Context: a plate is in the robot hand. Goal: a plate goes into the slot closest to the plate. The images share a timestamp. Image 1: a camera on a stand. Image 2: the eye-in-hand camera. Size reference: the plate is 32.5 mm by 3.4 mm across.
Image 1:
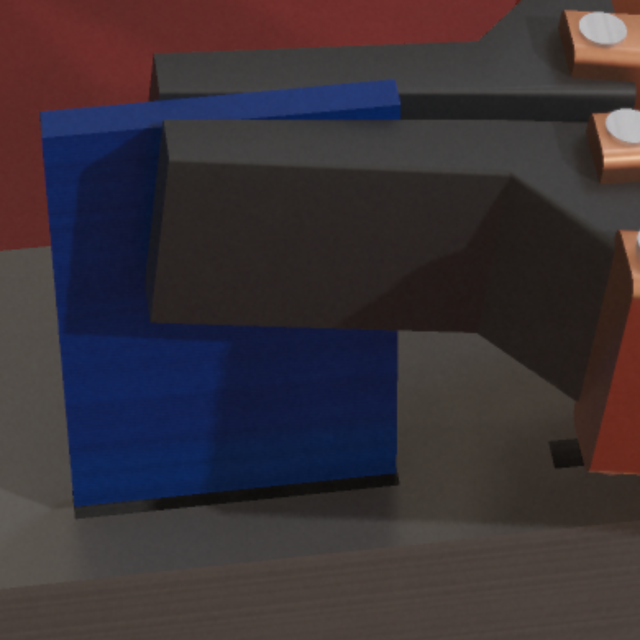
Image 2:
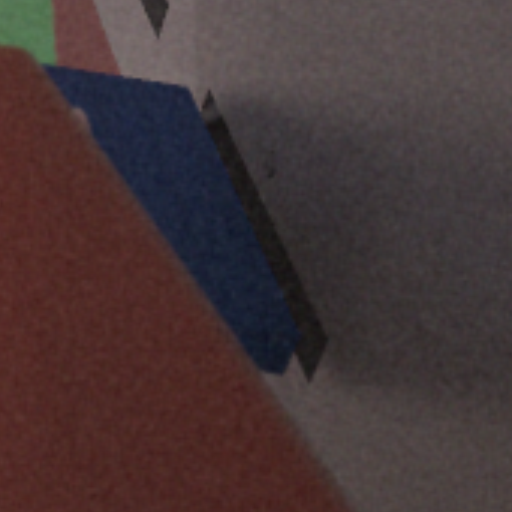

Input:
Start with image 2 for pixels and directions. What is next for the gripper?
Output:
It's lined up and straight, so slide it straight in.
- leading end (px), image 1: (234, 478)
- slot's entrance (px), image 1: (236, 487)
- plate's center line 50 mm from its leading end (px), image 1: (220, 113)
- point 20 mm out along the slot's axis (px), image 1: (231, 351)
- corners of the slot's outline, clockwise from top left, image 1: (72, 490), (394, 457), (400, 485), (75, 519)
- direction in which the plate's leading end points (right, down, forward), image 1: [-0.01, 0.70, 0.71]
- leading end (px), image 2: (232, 213)
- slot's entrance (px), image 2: (252, 217)
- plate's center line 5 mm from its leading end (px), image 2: (164, 202)
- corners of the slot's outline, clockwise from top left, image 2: (208, 87), (328, 340), (309, 386), (195, 126)
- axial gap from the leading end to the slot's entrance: 1 mm
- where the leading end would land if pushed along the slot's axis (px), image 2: (252, 216)
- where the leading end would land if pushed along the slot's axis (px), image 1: (234, 488)

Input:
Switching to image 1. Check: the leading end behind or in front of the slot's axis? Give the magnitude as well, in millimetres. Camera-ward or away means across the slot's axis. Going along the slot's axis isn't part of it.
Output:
0 mm
